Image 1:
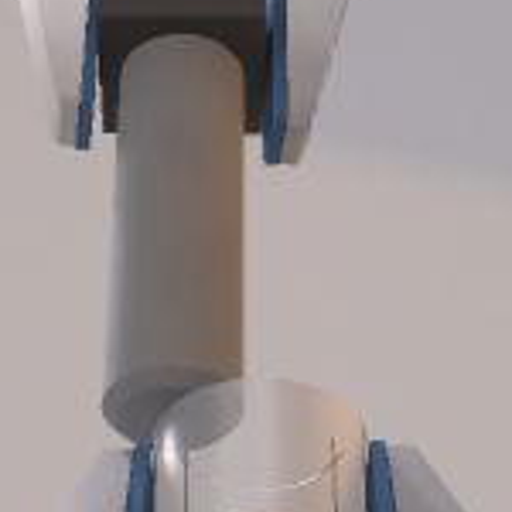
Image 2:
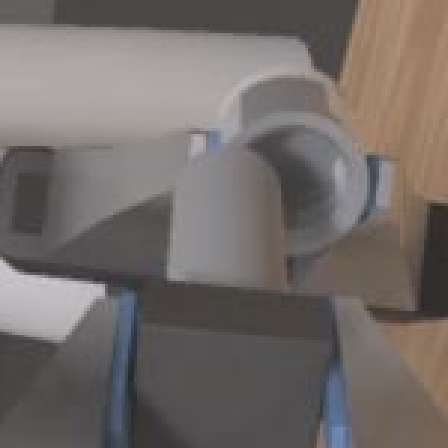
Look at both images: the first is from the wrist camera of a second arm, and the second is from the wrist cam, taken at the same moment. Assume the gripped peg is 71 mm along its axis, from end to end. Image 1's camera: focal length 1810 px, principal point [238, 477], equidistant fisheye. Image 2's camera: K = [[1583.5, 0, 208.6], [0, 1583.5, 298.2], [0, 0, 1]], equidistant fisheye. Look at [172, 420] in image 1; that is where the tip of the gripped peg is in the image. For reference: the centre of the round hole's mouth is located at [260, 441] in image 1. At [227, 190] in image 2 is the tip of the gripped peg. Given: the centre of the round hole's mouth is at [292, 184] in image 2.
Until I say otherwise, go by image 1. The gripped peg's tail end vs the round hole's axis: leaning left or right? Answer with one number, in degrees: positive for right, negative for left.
0.0

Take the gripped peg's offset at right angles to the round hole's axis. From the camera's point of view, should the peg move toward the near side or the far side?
Toward the far side.

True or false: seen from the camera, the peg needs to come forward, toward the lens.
False

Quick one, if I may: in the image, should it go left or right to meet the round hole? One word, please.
right

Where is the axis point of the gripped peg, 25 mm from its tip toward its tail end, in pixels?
[176, 258]

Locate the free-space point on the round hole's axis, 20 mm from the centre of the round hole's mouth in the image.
[259, 308]

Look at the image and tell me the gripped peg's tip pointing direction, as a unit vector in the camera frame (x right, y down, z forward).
[0.00, 0.84, -0.55]

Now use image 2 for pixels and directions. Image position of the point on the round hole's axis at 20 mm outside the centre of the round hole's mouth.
[296, 235]

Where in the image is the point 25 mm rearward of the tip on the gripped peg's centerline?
[227, 256]

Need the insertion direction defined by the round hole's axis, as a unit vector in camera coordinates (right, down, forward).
[0.01, -0.45, 0.89]

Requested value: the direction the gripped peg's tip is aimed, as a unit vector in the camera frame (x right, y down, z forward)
[0.01, -0.45, 0.89]

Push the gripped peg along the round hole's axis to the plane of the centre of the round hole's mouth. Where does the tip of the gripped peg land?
[227, 186]

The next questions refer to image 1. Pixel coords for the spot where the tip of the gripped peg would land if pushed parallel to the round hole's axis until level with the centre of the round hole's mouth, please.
[172, 433]
